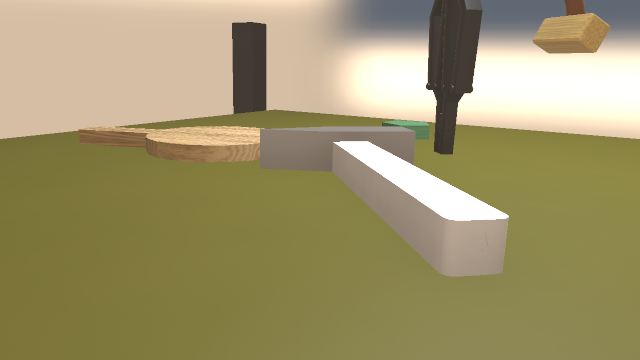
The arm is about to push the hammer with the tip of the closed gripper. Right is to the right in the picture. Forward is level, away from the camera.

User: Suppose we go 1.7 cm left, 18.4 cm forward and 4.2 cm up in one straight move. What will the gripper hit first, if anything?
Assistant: Nothing
